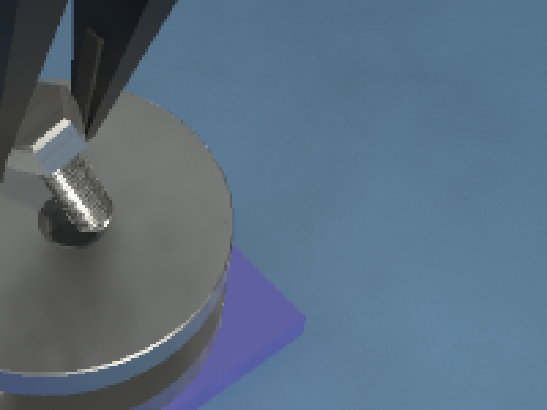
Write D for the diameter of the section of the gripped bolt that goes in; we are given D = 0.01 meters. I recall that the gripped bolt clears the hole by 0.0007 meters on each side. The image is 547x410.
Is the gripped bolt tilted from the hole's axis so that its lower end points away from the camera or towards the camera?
away
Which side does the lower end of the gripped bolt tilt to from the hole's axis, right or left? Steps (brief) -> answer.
Lower end at (93, 213)
30 mm back along its center line: (46, 139)
If it were straight, that would be at (93, 120)
The difference has a component of 47.7 px left
At about 5.09 px/mm, that's 47.7 / 5.09 = 9.4 mm
Its rear end leans asin(9.4 / 30) = 18° that way, so its lower end points right
Answer: right
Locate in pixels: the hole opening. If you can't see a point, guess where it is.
(73, 219)
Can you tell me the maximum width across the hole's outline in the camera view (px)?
52 px
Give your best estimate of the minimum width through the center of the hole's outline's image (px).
42 px
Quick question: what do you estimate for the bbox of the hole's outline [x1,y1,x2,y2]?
[47, 199, 99, 241]
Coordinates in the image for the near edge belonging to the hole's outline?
(73, 241)
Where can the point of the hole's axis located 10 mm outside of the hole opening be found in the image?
(72, 190)
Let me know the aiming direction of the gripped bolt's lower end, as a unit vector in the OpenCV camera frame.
[0.30, 0.54, 0.79]
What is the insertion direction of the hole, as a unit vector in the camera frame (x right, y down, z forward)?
[-0.01, 0.67, 0.74]
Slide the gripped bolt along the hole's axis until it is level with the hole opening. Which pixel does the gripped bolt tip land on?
(93, 218)
